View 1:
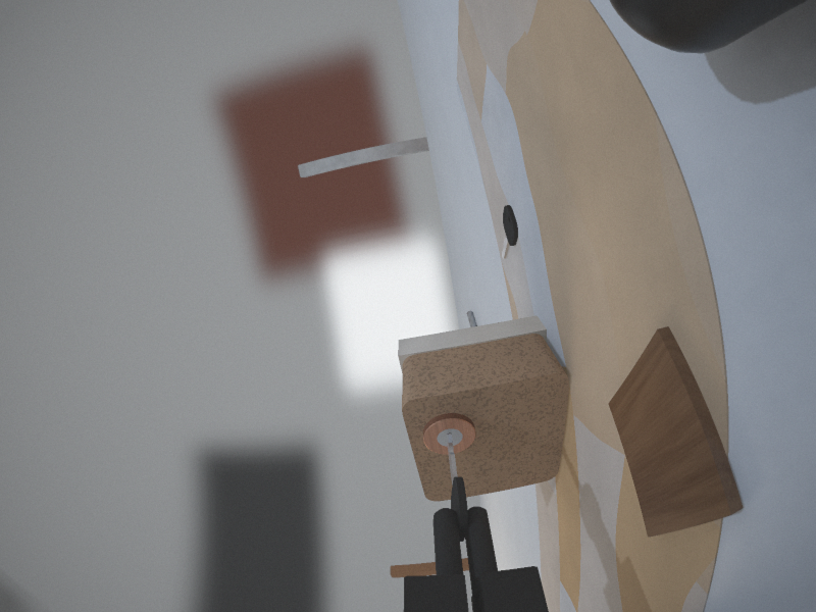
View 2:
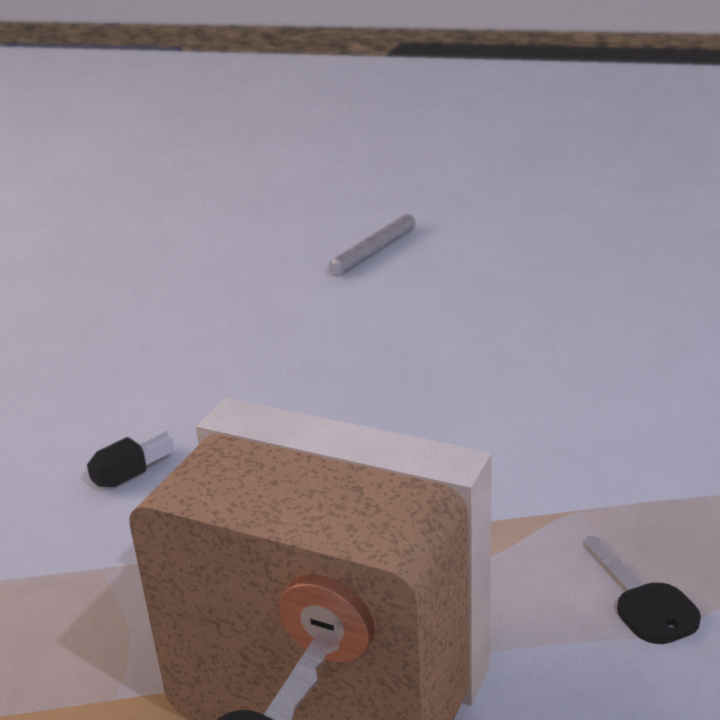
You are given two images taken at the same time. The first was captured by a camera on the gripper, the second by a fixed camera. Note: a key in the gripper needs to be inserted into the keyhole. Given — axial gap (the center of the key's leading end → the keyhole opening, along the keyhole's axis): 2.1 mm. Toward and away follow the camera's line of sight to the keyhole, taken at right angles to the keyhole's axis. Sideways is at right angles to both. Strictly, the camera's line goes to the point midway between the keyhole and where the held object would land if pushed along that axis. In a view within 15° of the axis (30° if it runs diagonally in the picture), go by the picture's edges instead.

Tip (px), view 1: (448, 435)
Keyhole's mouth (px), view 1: (449, 437)
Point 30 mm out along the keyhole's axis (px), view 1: (456, 486)
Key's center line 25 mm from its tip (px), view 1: (454, 475)
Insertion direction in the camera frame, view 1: [-0.01, -0.43, 0.90]
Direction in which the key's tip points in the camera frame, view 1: [-0.01, -0.43, 0.90]
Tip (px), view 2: (333, 634)
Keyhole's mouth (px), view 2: (322, 624)
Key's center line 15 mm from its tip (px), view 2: (306, 675)
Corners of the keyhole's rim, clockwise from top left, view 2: (310, 618), (333, 625), (334, 631), (310, 624)
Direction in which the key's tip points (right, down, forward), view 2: [0.42, -0.47, 0.78]
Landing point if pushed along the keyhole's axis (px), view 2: (336, 628)
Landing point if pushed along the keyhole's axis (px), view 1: (448, 432)
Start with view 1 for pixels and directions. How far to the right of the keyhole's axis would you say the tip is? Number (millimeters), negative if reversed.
0
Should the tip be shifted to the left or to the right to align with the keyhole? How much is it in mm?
0 mm
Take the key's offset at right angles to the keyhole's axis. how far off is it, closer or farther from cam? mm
closer, 4 mm
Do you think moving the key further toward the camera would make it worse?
Yes
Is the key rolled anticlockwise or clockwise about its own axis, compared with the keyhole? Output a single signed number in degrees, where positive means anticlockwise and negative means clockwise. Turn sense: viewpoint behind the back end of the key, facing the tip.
-11
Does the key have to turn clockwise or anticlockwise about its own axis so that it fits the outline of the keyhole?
Anticlockwise
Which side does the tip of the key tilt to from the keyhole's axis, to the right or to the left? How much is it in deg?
0°
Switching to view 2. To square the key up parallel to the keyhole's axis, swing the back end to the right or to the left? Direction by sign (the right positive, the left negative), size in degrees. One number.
0
